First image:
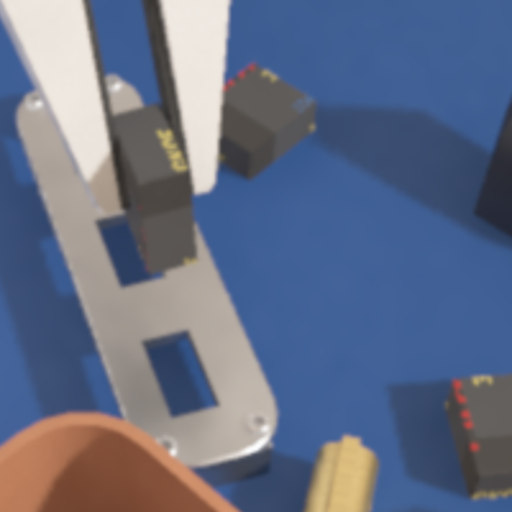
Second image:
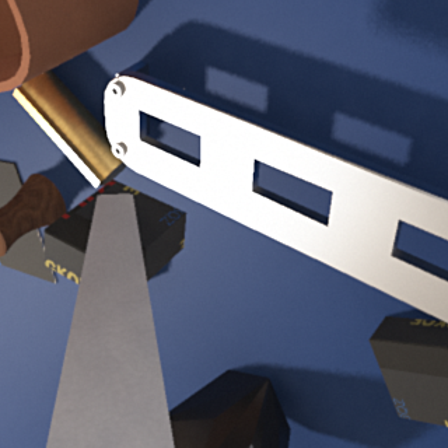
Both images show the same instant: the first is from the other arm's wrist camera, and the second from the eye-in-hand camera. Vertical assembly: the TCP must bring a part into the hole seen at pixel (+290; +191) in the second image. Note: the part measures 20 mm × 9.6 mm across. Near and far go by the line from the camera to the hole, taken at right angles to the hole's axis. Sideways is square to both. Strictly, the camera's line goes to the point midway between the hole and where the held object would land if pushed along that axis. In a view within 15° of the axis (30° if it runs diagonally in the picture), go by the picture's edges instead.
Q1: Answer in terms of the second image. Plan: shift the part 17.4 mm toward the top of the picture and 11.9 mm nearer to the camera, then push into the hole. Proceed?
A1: No. That move goes the wrong way. Swing the part's back end 6° further from the camera, pivoting on its leading end. Move the part 17.4 mm toward the bottom of the picture and 11.9 mm nearer to the camera. Then push it straight in.
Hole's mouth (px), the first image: [129, 248]
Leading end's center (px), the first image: [159, 235]
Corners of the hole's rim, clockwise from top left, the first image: [94, 220], [138, 209], [166, 277], [120, 288]
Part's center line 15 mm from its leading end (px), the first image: [152, 177]
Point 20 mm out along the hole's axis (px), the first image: [128, 182]
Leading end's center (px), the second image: [148, 212]
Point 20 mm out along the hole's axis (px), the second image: [242, 237]
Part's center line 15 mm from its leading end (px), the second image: [107, 246]
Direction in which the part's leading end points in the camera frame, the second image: [0.58, -0.38, 0.72]
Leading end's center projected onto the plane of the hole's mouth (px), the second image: [215, 159]
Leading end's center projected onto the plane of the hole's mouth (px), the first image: [159, 319]

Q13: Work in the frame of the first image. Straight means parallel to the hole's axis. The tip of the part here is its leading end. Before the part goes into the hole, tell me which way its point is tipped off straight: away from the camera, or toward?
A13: Toward

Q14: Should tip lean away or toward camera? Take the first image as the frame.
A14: away

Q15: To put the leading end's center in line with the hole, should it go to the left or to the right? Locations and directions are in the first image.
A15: Left

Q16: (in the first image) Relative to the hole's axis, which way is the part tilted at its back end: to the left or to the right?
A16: Left
